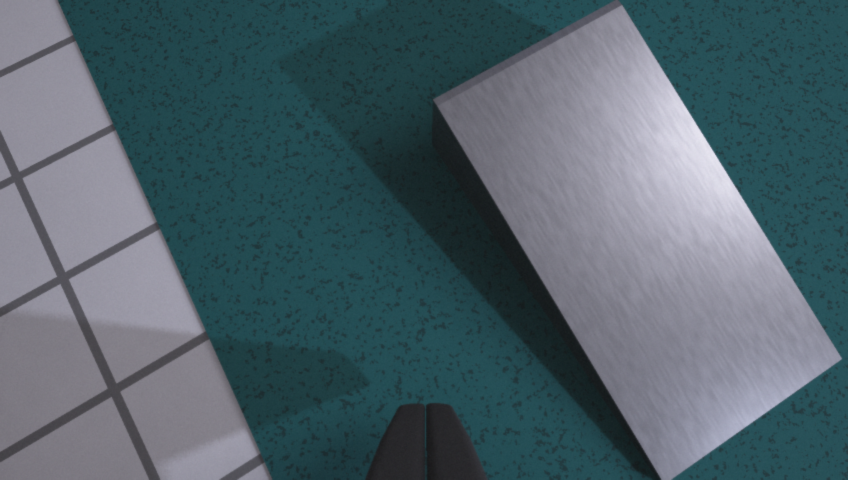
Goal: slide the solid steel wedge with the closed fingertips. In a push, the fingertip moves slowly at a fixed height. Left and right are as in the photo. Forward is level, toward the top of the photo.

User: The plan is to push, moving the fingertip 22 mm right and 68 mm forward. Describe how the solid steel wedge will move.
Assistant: It slides, and turns clockwise by about 25° (seen from above).
